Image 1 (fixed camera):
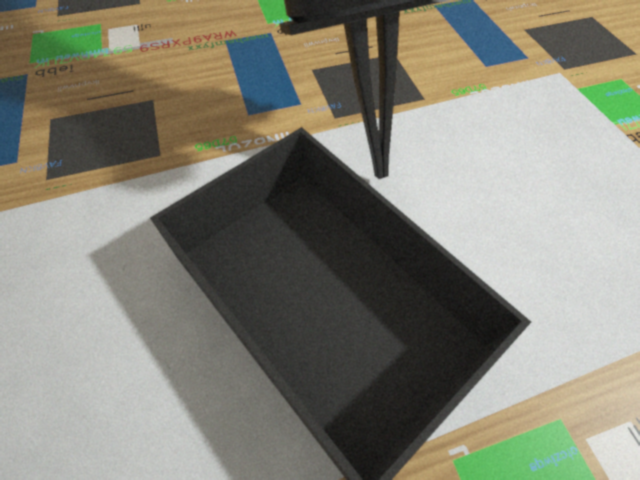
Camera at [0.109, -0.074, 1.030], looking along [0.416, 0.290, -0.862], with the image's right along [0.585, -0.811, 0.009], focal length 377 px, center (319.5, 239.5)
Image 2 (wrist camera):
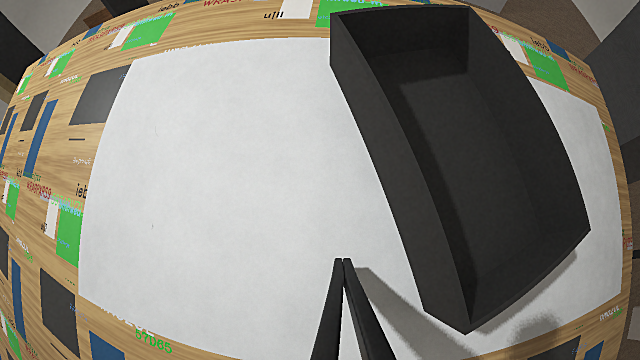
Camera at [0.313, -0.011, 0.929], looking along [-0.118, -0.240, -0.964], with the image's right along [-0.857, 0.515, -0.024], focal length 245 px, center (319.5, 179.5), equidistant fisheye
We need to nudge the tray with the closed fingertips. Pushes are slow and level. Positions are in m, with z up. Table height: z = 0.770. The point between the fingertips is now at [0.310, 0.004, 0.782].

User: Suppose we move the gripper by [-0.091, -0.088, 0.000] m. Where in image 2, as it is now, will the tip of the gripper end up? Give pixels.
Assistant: [380, 88]

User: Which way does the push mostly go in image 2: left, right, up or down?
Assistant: up

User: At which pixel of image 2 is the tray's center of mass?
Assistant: [462, 139]

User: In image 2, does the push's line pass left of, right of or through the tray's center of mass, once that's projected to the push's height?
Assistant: Left of it

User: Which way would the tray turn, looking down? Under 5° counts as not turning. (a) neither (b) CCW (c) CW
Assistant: c

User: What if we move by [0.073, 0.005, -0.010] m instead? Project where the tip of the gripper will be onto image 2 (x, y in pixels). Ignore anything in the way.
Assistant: [249, 322]

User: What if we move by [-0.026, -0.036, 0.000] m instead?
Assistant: [346, 192]

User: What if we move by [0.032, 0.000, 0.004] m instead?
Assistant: [295, 292]
